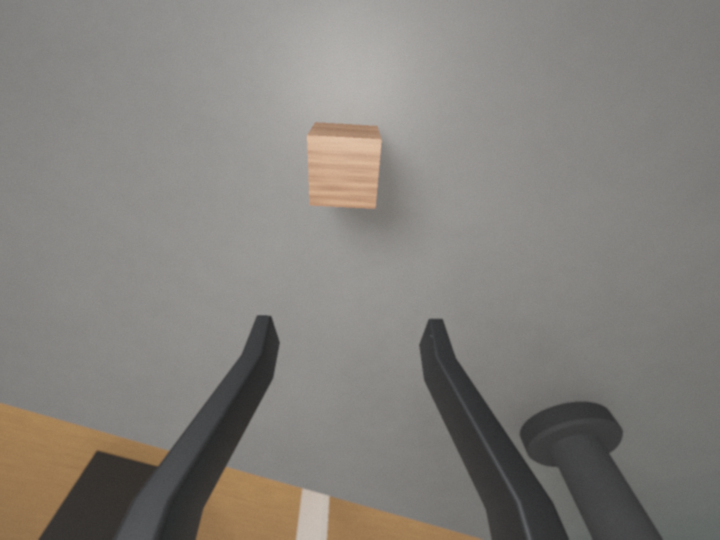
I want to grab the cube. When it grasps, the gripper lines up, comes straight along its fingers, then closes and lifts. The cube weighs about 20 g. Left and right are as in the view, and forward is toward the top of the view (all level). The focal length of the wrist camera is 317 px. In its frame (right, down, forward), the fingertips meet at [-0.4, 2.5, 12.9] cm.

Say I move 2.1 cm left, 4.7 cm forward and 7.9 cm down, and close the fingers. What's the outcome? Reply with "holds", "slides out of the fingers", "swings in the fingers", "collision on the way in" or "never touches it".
collision on the way in

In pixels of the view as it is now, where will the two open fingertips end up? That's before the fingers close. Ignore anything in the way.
[255, 158] and [368, 162]

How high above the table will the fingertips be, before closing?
0.7 cm

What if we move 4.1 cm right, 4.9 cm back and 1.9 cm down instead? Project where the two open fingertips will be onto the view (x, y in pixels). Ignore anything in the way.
[372, 370] and [481, 371]

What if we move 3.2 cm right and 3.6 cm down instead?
[355, 278] and [474, 281]
